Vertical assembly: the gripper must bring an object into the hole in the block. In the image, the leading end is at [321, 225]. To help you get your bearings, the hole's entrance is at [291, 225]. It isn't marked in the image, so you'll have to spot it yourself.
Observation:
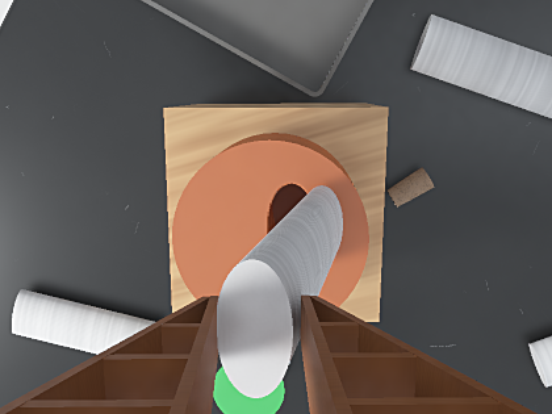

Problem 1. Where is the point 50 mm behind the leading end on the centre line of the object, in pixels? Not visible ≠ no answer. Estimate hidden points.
[301, 256]

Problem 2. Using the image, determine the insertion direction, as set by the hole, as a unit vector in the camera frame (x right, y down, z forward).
[0.06, -0.26, 0.96]

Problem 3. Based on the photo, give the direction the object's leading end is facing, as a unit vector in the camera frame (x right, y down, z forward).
[0.20, -0.24, 0.95]

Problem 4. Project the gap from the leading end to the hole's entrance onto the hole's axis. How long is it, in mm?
Can't tell exactly from nearly end-on: roughly 0 to 15 mm. A look from the side would settle it.

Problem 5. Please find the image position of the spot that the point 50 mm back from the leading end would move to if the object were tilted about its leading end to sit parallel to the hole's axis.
[325, 258]

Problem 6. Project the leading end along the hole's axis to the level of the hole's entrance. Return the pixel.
[321, 224]

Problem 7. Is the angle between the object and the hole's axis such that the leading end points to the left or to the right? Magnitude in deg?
Right, 8°

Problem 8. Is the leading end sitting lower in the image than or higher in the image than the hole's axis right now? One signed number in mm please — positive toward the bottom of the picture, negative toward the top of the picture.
-0.4

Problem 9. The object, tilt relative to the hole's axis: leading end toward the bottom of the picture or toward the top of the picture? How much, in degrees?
Down, 1°
